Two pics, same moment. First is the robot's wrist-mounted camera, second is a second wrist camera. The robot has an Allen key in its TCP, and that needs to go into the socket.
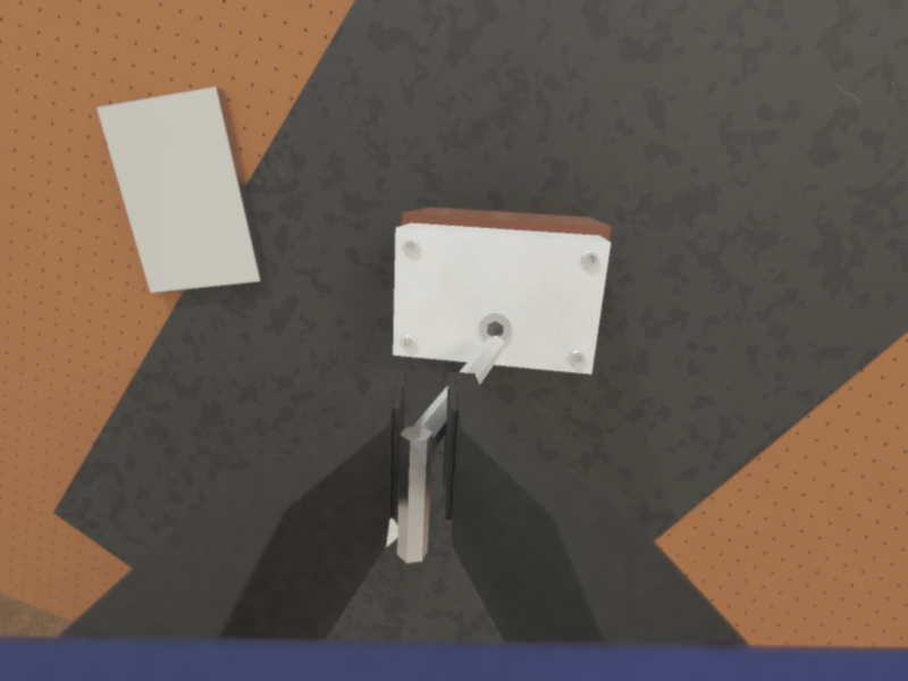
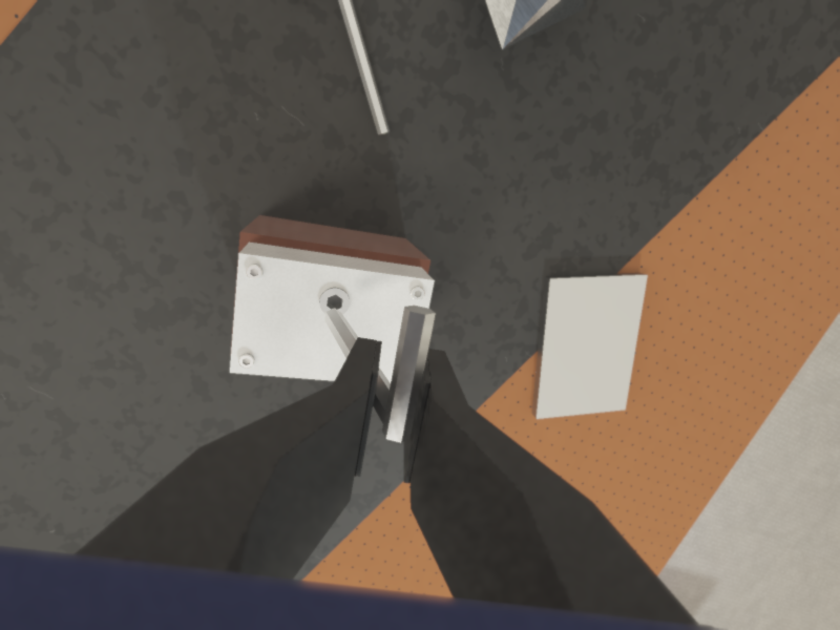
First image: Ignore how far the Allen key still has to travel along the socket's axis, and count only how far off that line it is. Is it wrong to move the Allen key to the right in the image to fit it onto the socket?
Yes

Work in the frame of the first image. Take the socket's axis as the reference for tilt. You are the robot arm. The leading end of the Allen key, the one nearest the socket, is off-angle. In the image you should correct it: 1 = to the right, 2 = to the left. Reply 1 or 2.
2
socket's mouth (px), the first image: (495, 329)
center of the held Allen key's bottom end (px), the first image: (495, 344)
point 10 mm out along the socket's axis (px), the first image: (493, 338)
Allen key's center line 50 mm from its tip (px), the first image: (444, 410)
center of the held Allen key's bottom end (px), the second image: (332, 316)
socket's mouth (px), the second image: (334, 302)
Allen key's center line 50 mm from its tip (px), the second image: (375, 384)
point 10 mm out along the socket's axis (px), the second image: (335, 311)
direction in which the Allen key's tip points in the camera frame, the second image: [-0.36, -0.31, 0.88]
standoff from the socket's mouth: 16.2 mm
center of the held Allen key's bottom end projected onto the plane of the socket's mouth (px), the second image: (331, 302)
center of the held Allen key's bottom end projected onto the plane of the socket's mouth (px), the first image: (498, 330)
